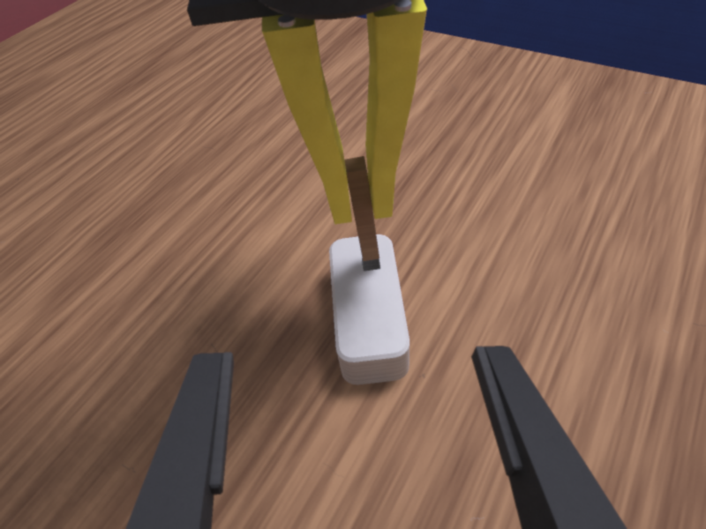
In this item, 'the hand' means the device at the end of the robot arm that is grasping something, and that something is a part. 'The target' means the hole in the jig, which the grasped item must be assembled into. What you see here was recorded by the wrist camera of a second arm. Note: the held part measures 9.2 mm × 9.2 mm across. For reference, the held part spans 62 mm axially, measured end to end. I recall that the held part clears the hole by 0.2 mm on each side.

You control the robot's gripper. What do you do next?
Tilt the part's back end 3° right, pivoting on its tip. Then push it straight in.
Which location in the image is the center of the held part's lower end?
(370, 253)
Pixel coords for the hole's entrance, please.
(371, 263)
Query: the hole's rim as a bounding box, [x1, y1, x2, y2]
[361, 255, 380, 270]
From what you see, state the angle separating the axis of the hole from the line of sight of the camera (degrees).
39°
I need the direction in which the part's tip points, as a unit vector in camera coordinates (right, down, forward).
[0.13, 0.61, 0.78]
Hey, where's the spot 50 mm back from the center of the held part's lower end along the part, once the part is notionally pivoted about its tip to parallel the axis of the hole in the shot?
(364, 183)
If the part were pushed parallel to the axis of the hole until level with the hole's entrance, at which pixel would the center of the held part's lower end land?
(371, 263)
